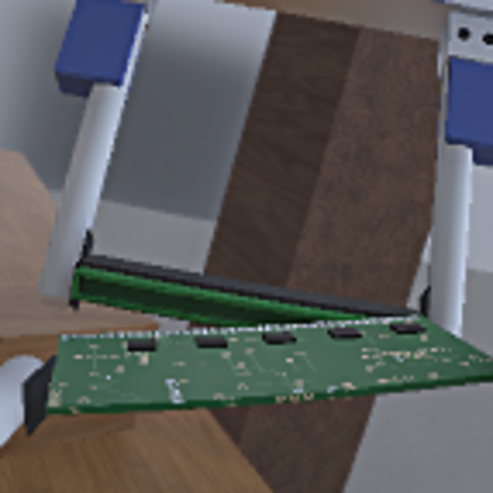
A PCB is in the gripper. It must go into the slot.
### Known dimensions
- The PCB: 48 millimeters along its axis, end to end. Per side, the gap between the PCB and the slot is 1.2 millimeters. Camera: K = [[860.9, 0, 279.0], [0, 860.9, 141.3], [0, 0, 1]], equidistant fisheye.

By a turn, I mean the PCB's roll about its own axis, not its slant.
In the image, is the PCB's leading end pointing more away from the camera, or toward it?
Away

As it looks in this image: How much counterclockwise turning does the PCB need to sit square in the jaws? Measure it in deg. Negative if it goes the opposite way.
0.3
